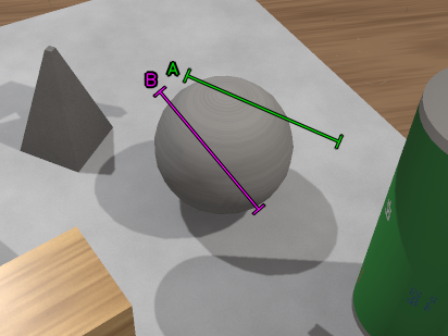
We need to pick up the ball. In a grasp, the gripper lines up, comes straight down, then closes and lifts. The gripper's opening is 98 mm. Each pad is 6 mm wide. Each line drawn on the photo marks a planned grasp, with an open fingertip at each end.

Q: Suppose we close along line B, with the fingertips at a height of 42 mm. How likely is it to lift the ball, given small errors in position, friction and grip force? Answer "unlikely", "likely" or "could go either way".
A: likely
